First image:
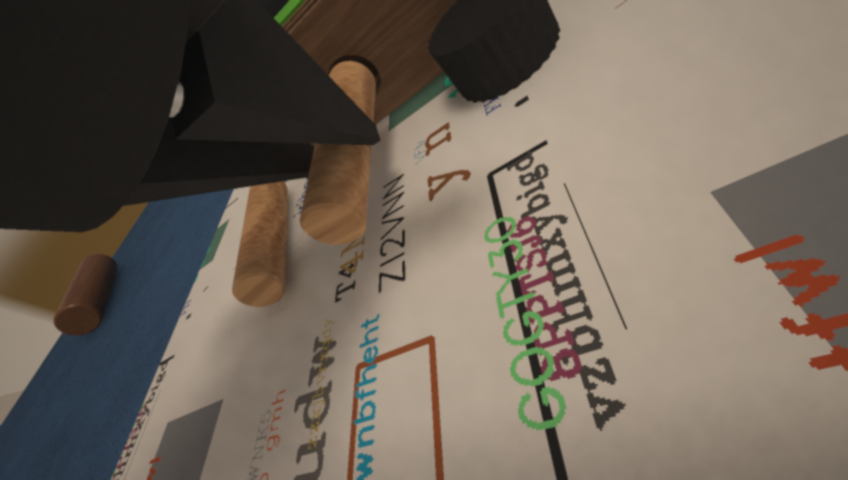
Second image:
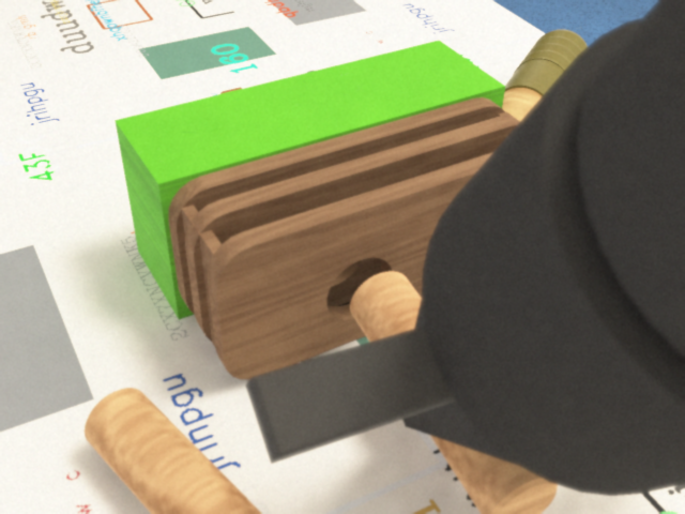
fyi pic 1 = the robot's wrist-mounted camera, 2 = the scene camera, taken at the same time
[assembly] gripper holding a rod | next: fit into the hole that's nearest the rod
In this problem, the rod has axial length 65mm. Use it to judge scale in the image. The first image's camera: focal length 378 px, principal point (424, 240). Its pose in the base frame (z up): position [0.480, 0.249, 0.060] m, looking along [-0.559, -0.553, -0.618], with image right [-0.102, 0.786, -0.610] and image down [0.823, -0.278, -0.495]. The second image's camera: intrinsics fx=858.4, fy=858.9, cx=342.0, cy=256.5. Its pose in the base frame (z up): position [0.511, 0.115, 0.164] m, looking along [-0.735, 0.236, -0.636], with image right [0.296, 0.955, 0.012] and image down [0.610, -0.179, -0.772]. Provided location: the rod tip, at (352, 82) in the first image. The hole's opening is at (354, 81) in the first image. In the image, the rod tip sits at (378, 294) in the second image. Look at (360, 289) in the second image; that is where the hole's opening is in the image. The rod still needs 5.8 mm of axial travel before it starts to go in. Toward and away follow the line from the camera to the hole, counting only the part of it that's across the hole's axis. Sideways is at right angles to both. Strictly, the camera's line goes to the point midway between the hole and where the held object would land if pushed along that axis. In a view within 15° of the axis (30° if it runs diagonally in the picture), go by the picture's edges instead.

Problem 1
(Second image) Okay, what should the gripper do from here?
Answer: Tilt the rod's tail end 5 degrees right, pivoting on its tip. Shift the rod 2.5 mm left. Then guide it straight in.
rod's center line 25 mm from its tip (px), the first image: (346, 126)
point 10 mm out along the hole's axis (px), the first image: (352, 95)
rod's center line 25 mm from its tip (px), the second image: (427, 365)
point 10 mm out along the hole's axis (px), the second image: (380, 313)
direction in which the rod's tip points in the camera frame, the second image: [-0.42, -0.62, 0.66]
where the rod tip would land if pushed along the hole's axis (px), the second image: (366, 281)
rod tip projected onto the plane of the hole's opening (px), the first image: (353, 74)
